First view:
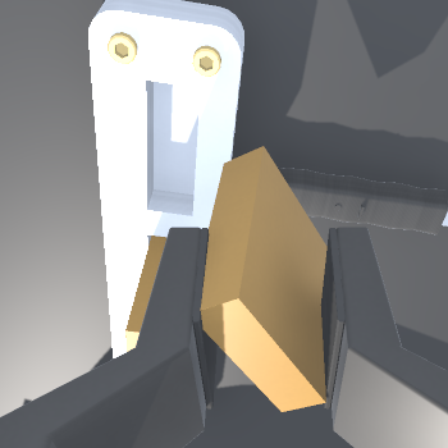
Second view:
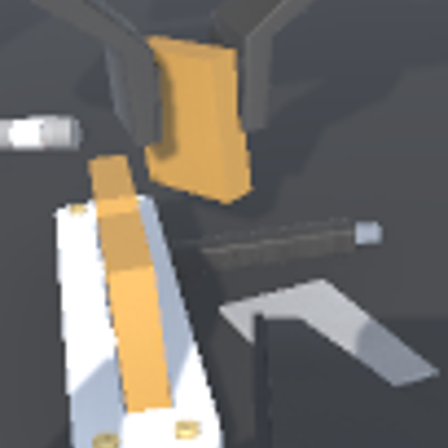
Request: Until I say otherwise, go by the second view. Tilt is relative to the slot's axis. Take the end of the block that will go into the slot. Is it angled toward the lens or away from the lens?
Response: Away from the lens

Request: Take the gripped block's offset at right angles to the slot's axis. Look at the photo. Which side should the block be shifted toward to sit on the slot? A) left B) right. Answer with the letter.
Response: A

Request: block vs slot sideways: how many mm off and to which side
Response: 20.8 mm, right

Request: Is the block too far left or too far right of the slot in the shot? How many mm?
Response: Right, 20.8 mm

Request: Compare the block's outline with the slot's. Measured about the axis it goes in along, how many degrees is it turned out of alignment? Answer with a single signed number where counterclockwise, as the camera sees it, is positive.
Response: +37 degrees

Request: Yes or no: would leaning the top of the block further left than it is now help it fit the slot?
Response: no

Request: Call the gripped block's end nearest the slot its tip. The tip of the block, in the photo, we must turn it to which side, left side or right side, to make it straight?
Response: left

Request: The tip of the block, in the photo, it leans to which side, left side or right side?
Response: right

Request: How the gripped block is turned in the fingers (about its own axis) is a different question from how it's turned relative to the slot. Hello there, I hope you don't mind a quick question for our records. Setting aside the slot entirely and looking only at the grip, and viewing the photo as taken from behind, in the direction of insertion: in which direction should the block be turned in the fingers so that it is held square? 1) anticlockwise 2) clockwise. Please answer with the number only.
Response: 2
